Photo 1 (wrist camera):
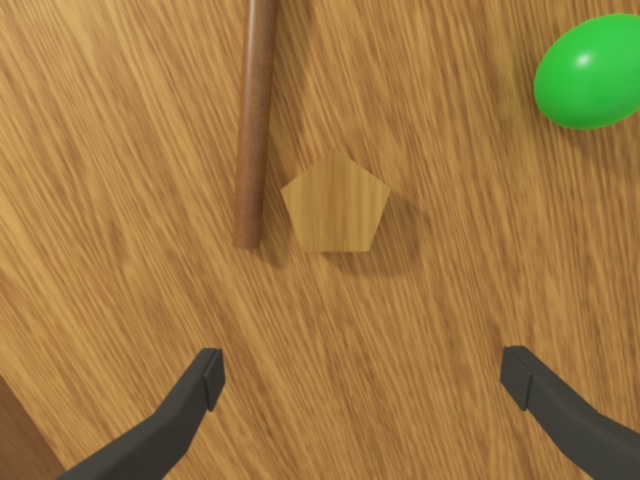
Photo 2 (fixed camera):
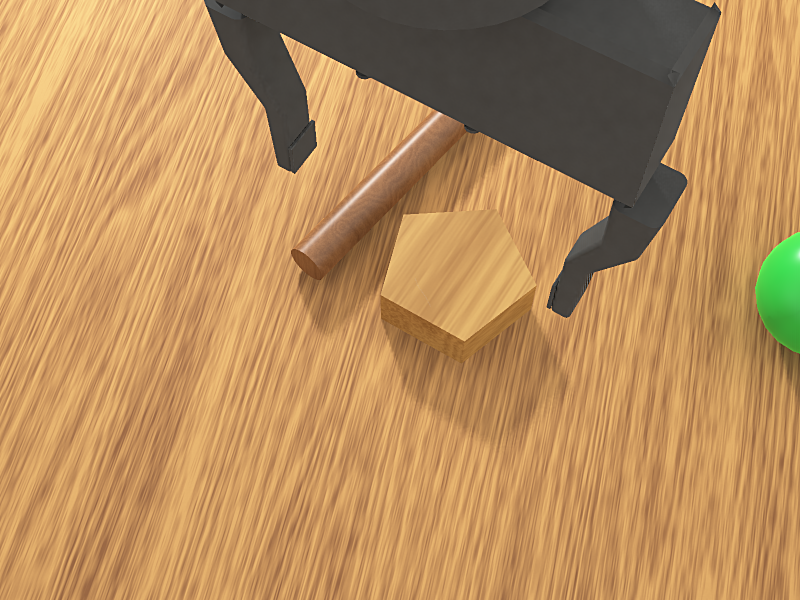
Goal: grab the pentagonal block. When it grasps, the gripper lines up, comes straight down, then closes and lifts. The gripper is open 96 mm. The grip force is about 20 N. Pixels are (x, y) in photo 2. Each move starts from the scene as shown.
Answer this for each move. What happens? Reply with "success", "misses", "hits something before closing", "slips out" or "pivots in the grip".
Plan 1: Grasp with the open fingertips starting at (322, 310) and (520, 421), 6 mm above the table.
misses
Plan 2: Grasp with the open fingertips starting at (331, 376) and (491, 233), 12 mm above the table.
hits something before closing
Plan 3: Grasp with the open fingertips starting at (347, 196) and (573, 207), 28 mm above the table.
misses
